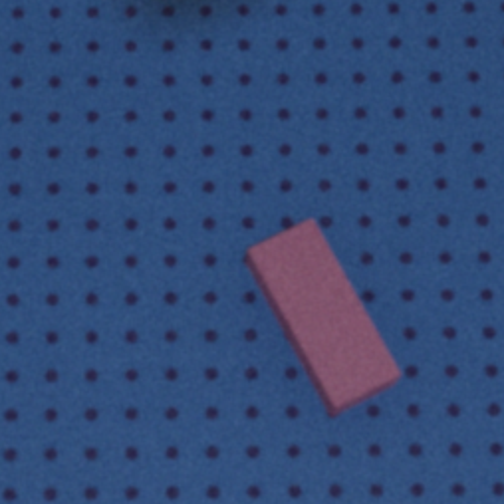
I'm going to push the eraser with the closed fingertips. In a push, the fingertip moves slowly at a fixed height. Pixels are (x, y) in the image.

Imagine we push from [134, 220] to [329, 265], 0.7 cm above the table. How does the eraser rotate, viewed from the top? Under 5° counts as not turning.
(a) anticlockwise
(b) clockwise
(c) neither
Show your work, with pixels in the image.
In the image, it goes mostly right.
The center of mass is at [321, 317].
The push's line passes above the center of mass.
Pushing right, above the center of mass, turns it clockwise.
Answer: b
